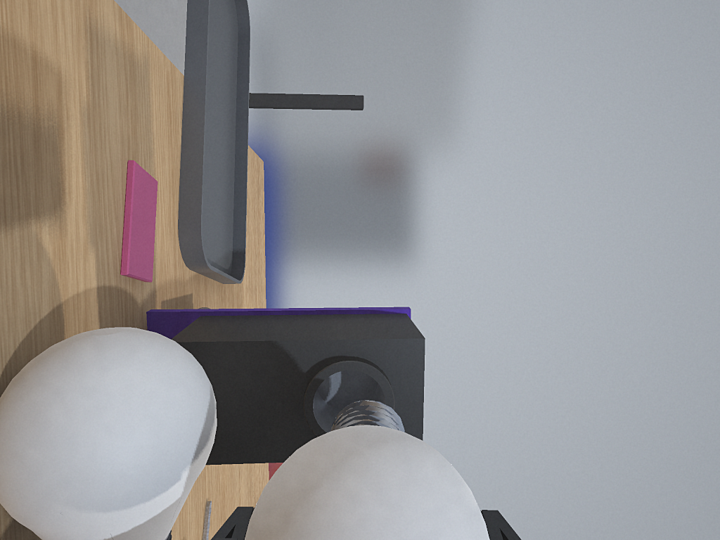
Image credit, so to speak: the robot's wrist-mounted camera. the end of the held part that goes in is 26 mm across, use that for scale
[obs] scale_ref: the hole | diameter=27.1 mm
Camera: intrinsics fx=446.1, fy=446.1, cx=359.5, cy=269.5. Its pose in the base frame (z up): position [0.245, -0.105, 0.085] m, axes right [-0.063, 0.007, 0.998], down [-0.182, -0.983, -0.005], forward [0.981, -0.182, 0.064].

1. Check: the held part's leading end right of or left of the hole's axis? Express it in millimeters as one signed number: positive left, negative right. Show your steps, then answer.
Leading end at [367, 434], hole at [349, 405]
Gap along the axis ≈ 12.9 mm
Pushed straight in, it lands at [364, 417]
Its miss has a component of 13.6 px right
Scale that way ≈ 2.69 px/mm
Offset = 13.6 / 2.69 = 5.1 mm
Final answer: -5.1
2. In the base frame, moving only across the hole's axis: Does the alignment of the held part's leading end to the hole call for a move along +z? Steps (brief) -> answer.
Move right ≈ -5.1 mm, along [0.01, 0.12, 0.99]
Move farther from the camera ≈ -5.5 mm, along [-0.06, -0.99, 0.13]
z: -5.1 × 0.99 + -5.5 × 0.13 = -5.8 mm
Final answer: no
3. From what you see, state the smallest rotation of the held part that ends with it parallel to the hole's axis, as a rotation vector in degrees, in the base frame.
[0, 5, 2]
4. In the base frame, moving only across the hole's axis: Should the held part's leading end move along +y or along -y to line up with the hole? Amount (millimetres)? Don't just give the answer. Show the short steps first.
Move right ≈ -5.1 mm, along [0.01, 0.12, 0.99]
Move farther from the camera ≈ -5.5 mm, along [-0.06, -0.99, 0.13]
y: -5.1 × 0.12 + -5.5 × -0.99 = 4.8 mm
Final answer: +y, 4.8 mm
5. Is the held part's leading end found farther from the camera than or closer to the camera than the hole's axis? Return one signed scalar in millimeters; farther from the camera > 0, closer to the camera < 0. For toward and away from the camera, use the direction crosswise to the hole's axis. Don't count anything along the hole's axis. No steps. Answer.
5.5
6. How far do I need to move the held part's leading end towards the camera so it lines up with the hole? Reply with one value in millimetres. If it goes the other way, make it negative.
5.5
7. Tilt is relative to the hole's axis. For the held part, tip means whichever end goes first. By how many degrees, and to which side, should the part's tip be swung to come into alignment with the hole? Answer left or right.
4 degrees, left
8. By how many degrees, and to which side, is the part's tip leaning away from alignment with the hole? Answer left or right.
4 degrees, right
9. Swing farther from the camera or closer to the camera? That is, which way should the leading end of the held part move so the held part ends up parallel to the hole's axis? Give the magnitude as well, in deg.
closer, 3°
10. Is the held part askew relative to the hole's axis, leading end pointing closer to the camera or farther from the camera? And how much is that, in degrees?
farther, 3°
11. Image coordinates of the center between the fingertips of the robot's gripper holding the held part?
[367, 516]
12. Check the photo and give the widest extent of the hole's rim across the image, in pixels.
73 px
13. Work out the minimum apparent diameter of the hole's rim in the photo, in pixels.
69 px
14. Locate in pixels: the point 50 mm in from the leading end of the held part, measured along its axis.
[367, 530]
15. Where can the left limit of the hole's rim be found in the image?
[313, 410]
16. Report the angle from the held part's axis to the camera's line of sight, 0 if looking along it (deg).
25°
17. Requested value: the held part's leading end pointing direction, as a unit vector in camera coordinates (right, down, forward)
[0.02, -0.08, 1.00]
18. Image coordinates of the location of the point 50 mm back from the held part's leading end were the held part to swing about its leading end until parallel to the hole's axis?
[384, 538]
